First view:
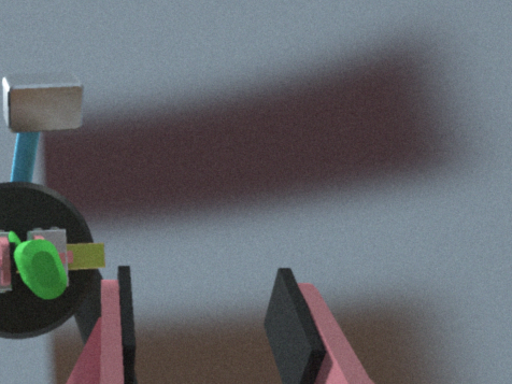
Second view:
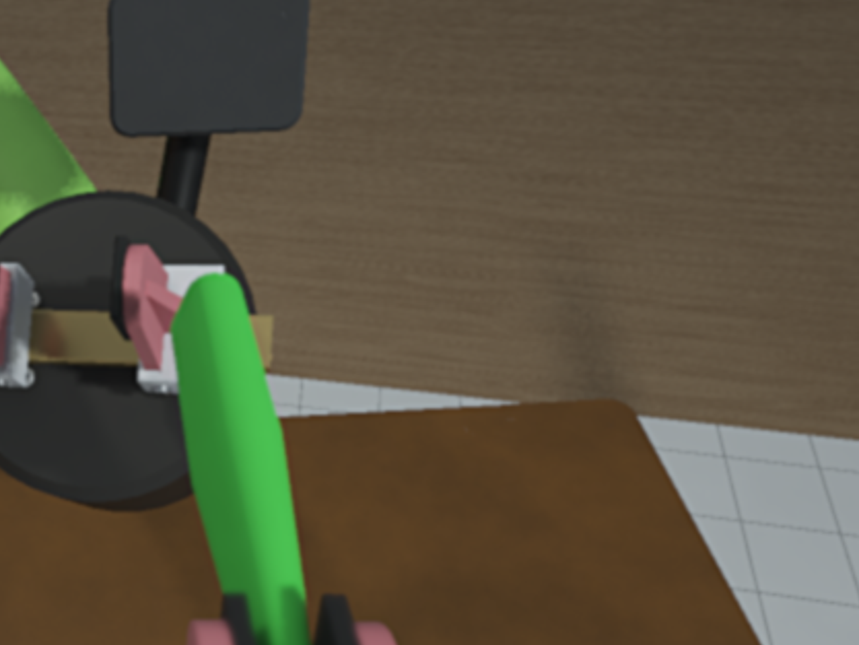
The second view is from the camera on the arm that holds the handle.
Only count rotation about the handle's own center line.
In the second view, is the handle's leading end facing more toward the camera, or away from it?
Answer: Away
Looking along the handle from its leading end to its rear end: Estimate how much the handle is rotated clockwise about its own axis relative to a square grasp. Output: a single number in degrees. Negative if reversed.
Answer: -19
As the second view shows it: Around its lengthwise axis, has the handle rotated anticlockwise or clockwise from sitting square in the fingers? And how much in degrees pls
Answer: Clockwise, 19°
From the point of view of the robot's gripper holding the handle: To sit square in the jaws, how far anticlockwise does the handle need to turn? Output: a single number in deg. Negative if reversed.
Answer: 19
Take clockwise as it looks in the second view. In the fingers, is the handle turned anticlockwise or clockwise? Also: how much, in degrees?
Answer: Clockwise, 19°
